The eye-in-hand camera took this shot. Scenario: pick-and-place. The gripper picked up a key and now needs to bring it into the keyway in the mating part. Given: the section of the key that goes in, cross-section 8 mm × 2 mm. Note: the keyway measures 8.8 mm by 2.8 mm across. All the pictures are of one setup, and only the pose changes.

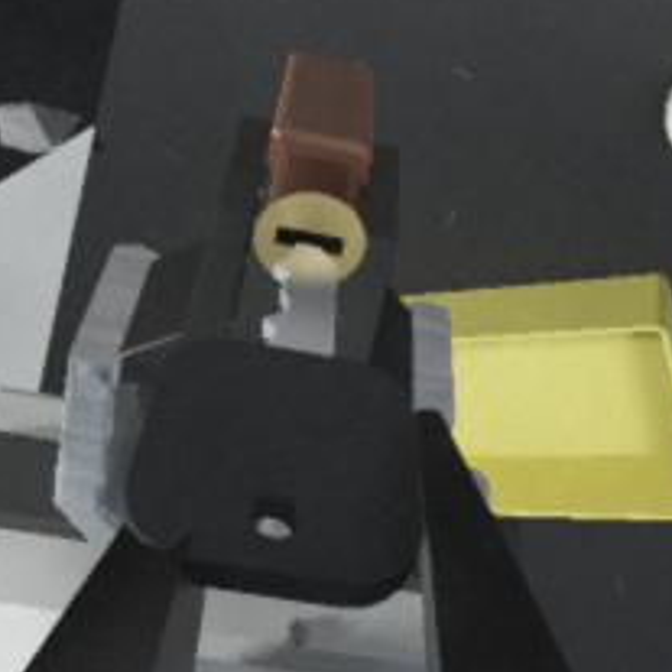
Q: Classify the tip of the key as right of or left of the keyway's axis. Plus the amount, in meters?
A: 0.000 m
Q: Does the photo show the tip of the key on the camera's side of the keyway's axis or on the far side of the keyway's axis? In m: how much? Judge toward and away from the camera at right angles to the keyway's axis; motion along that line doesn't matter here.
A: 0.000 m
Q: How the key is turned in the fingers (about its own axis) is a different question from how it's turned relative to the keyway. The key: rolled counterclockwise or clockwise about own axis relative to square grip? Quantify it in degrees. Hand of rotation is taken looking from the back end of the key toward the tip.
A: 13 deg clockwise
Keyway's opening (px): x=309, y=240
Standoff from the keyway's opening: 0.003 m

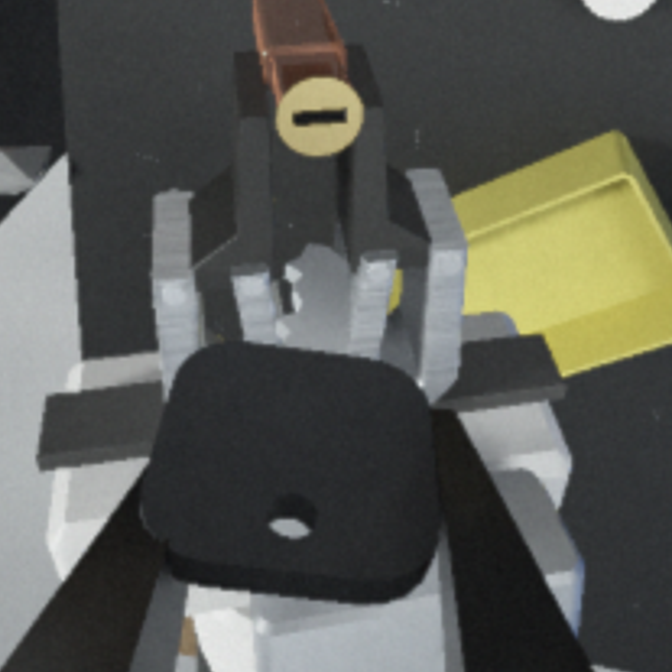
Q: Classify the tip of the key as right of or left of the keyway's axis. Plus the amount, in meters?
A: 0.005 m left
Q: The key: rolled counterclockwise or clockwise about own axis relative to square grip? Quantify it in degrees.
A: 10 deg clockwise
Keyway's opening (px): x=319, y=117
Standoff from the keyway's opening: 0.036 m

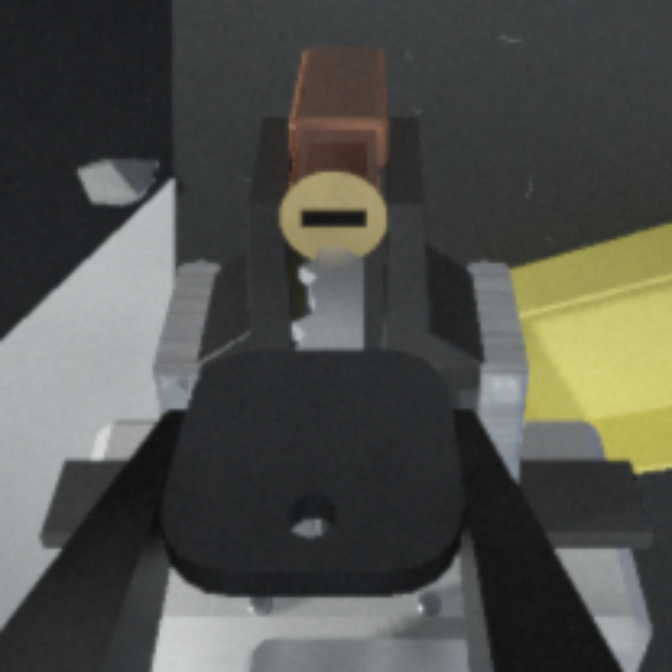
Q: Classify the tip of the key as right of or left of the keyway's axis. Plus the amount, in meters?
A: 0.000 m
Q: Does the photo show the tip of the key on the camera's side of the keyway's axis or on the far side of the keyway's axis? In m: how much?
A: 0.000 m
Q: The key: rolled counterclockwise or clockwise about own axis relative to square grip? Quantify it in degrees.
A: 0 deg
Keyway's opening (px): x=333, y=218
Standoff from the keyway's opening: 0.008 m

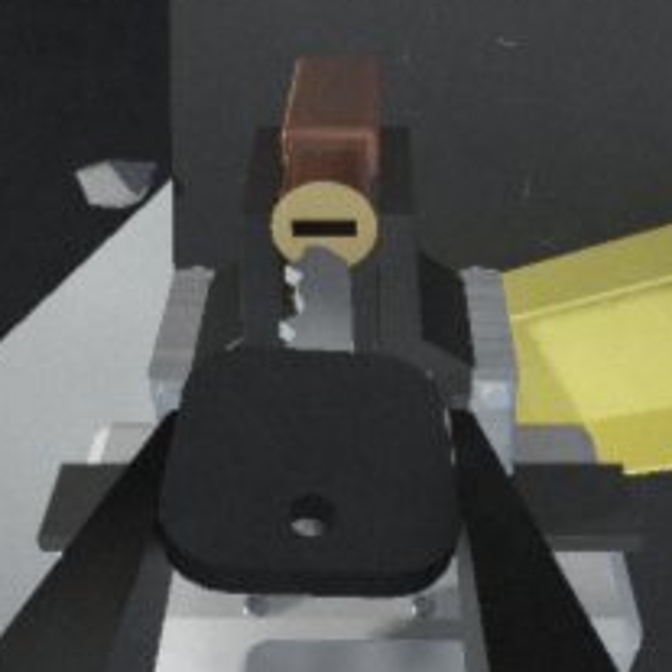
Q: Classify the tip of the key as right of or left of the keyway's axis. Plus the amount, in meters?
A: 0.001 m left
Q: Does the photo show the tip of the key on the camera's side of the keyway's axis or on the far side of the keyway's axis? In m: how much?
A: 0.002 m to the camera's side
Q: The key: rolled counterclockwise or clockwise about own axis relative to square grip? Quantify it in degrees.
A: 7 deg clockwise
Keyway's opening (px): x=324, y=227
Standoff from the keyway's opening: 0.009 m

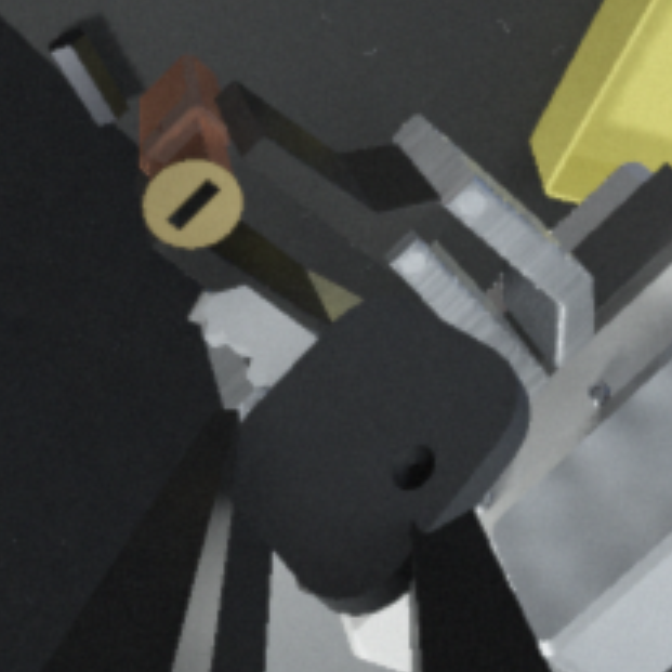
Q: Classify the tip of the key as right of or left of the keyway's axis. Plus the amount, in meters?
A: 0.001 m right
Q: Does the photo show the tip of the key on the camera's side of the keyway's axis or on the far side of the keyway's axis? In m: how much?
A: 0.002 m to the far side
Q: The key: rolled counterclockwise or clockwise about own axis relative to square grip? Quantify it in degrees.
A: 34 deg counterclockwise
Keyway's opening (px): x=193, y=204
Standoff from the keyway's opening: 0.024 m

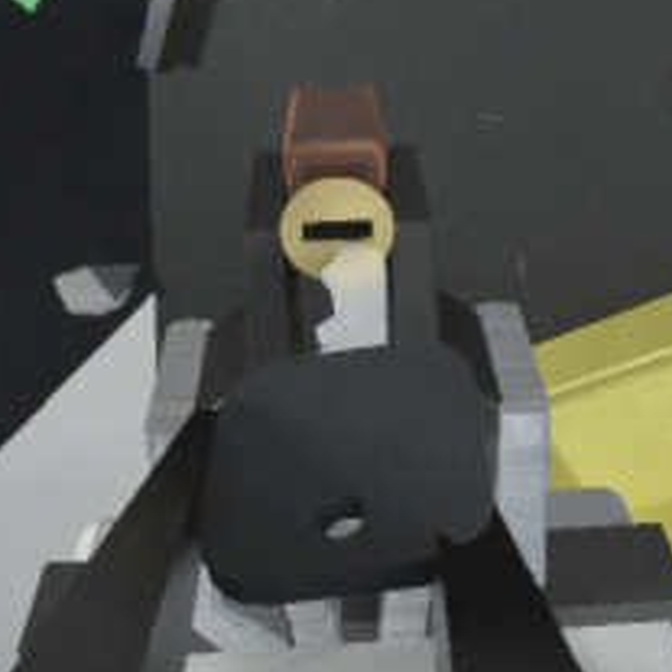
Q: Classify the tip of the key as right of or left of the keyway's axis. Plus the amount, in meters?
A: 0.002 m right
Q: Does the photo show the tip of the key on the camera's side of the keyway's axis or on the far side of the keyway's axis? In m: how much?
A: 0.002 m to the far side
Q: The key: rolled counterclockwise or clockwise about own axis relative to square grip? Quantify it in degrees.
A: 11 deg counterclockwise
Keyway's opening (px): x=337, y=230
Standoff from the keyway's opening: 0.001 m

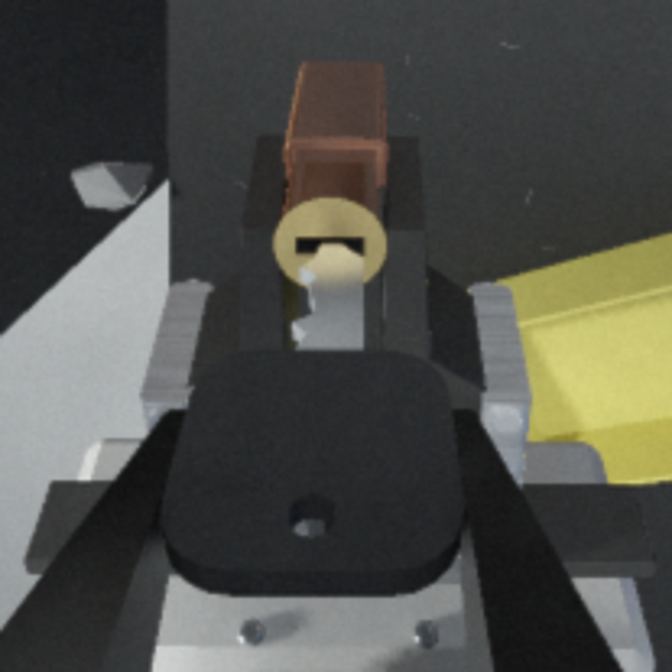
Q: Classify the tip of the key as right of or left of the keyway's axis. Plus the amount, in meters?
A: 0.000 m
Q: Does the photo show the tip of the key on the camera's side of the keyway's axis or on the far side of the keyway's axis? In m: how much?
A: 0.000 m
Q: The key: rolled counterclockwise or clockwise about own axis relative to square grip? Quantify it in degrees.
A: 1 deg clockwise
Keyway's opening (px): x=330, y=246
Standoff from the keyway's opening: 0.002 m

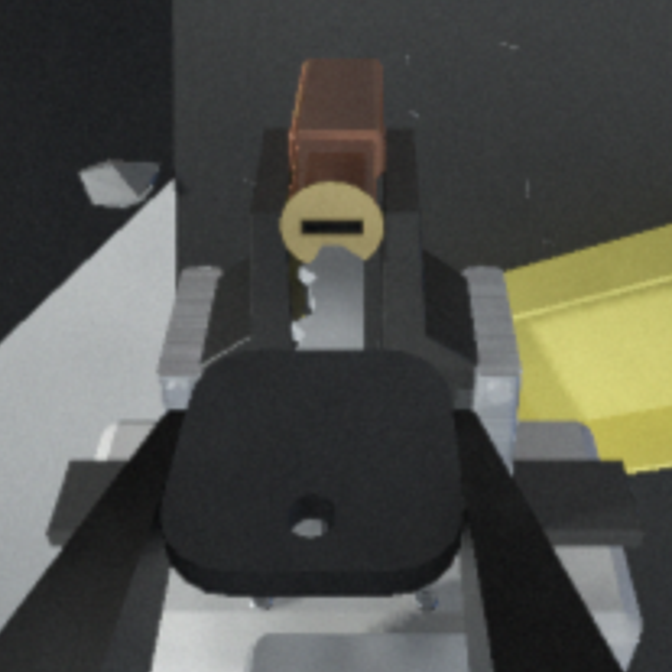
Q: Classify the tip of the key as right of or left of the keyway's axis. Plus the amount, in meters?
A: 0.000 m
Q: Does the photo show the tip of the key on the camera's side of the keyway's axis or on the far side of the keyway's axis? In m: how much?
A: 0.003 m to the camera's side
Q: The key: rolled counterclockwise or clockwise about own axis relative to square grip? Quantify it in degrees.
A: 0 deg
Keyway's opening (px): x=332, y=226
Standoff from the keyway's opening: 0.011 m
